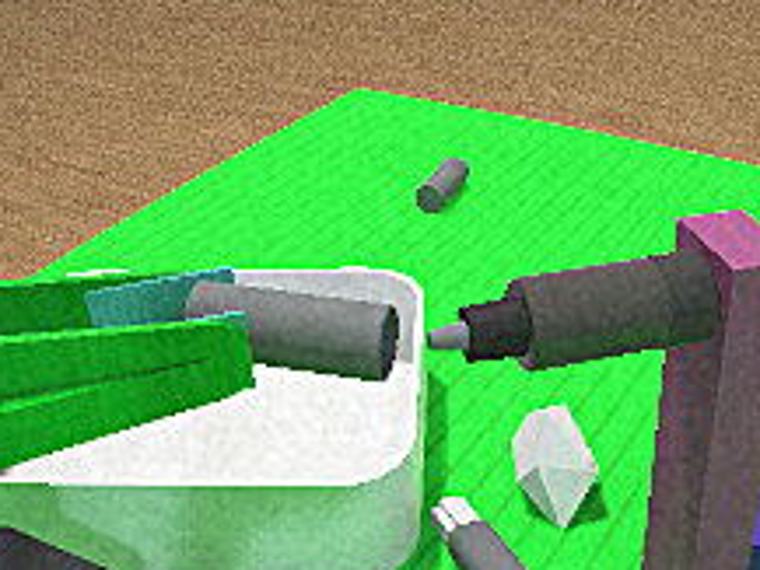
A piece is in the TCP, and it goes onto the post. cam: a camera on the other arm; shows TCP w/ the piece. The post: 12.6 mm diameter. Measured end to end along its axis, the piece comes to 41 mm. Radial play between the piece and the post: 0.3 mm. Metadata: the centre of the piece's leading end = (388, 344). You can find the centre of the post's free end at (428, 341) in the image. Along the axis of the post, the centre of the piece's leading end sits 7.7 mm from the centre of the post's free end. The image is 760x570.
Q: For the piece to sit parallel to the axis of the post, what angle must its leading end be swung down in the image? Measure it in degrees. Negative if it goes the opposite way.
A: -17
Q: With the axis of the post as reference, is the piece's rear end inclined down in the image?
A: No
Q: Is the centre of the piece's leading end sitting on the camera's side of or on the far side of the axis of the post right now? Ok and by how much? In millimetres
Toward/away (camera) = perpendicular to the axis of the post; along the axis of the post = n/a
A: Can't tell exactly from this view: somewhere between 4.0 mm to the camera's side and 9.0 mm to the far side. I'd look again from closer, or from another side.
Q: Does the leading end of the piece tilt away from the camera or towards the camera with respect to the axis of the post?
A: Towards
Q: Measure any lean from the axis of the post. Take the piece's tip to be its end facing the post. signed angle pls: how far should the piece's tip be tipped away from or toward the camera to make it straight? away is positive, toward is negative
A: +26°
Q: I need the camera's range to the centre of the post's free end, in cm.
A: 22.2 cm
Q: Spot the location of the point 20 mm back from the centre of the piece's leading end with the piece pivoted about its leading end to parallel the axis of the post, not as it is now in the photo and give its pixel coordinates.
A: (289, 361)
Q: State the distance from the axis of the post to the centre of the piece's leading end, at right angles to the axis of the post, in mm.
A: 1.7
